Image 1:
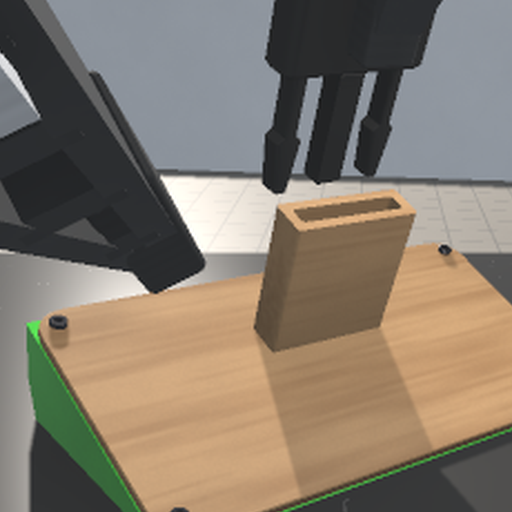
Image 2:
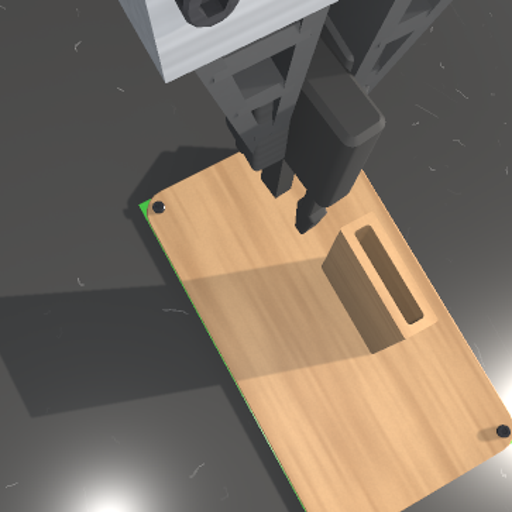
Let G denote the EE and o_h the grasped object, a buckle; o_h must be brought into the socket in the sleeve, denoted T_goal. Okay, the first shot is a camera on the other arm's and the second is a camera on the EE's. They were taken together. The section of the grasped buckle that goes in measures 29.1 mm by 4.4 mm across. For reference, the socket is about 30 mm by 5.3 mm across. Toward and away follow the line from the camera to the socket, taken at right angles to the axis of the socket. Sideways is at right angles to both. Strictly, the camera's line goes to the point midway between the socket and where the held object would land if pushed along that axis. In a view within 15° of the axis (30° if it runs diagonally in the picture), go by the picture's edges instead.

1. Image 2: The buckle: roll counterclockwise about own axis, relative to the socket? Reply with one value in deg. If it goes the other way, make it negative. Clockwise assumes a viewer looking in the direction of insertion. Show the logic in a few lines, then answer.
Across its tip, its midline runs from [242, 140] to [309, 230]
Matched to the socket, that would run from [248, 136] to [303, 233]
So it's rolled about 7° counterclockwise
Answer: 7
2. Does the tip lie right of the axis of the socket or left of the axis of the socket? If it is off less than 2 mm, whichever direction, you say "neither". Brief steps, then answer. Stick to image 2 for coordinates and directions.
Tip at [275, 184], socket at [388, 274]
Gap along the axis ≈ 25.2 mm
Pushed straight in, it lands at [270, 224]
Its miss has a component of 128.2 px left
Scale that way ≈ 3.63 px/mm
Offset = 128.2 / 3.63 = 35.3 mm
Answer: left
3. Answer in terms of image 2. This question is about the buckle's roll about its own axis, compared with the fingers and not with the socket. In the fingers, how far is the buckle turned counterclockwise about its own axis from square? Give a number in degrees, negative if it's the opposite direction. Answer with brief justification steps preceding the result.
Across its tip, its midline runs from [242, 140] to [309, 230]
Square in the fingers, that would run from [248, 136] to [303, 233]
So it's rolled about 7° counterclockwise
Answer: 7
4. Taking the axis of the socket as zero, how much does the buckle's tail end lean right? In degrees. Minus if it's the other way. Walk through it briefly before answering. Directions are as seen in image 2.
Tip at [275, 184]
10 mm back along its center line: [279, 164]
If it were straight, that would be at [278, 164]
The difference has a component of 1.1 px right
At about 4.74 px/mm, that's 1.1 / 4.74 = 0.2 mm
Its tail end leans asin(0.2 / 10) = 1° that way, so its tip points left
Answer: 1
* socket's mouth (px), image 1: [349, 208]
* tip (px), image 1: [321, 178]
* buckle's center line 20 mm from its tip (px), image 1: [343, 80]
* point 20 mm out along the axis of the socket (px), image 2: [411, 251]
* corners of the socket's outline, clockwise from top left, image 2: [353, 232], [369, 223], [425, 316], [408, 326]
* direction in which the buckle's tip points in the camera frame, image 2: [-0.05, 0.14, 0.99]
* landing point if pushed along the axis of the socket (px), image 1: [297, 280]
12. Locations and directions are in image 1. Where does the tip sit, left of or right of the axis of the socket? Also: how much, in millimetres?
left, 7.5 mm
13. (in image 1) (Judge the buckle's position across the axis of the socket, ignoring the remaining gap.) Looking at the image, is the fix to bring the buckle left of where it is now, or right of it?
The fix is to bring it right.
